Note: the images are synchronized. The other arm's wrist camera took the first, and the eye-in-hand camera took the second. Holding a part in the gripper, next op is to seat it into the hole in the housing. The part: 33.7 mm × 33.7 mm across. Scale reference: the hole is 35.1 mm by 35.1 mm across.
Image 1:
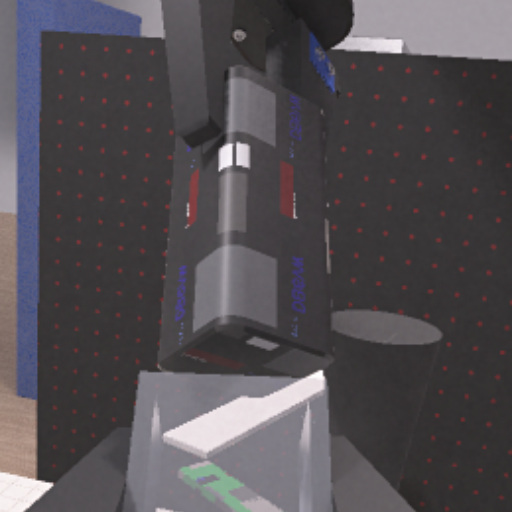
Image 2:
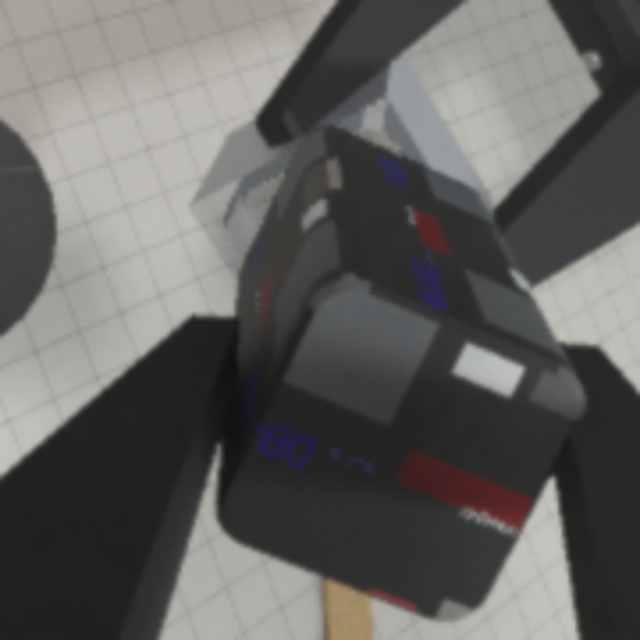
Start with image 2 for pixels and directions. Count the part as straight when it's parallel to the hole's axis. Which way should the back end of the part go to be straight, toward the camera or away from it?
Away from the camera, by 4°.

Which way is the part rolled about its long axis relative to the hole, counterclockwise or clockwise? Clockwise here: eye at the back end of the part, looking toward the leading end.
counterclockwise

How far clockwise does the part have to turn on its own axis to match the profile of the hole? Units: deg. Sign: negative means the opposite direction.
34

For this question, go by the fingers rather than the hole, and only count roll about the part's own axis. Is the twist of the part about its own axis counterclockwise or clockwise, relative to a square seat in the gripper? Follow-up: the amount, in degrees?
clockwise, 22°

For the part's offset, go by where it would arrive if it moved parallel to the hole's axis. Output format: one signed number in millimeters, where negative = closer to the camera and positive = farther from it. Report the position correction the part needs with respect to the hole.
5.4

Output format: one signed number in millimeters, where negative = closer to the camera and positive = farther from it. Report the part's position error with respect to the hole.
-5.4

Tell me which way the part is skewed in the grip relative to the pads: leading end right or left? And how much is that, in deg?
left, 6°

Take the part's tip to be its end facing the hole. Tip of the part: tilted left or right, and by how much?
Left by 6°
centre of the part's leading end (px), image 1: (244, 367)
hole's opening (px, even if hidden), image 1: (231, 417)
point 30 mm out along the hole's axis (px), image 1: (235, 315)
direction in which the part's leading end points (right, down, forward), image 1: [-0.02, 0.89, -0.46]
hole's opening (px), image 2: (346, 247)
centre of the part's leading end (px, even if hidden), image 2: (361, 243)
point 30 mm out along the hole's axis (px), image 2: (333, 316)
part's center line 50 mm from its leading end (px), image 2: (382, 358)
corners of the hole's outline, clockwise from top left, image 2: (210, 213), (380, 117), (481, 281), (313, 372)
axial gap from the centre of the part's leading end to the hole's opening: 11.1 mm
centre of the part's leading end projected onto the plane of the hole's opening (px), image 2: (364, 221)
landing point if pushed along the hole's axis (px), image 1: (243, 407)
